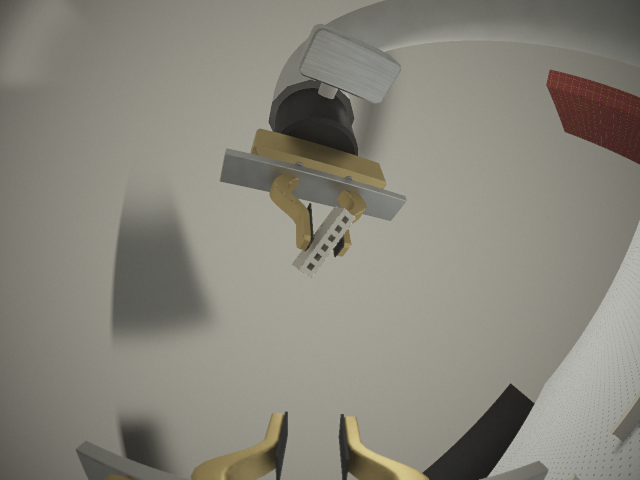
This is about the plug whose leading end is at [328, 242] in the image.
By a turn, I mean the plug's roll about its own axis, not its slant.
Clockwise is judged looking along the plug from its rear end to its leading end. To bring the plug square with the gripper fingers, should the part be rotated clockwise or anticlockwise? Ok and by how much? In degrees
clockwise, 26°
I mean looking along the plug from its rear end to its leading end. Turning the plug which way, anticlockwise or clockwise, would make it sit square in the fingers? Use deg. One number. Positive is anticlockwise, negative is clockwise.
-26
